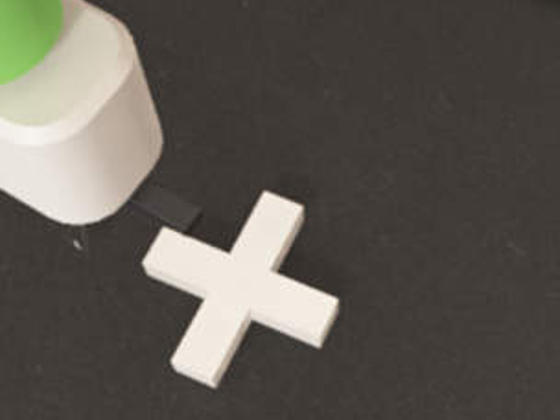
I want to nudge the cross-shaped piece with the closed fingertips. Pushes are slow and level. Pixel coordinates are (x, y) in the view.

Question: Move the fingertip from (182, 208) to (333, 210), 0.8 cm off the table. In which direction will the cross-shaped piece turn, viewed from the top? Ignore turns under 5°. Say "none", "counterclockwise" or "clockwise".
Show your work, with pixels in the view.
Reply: In the view, it goes mostly right.
The center of mass is at (240, 286).
The push's line passes above the center of mass.
Pushing right, above the center of mass, turns it clockwise.
Answer: clockwise
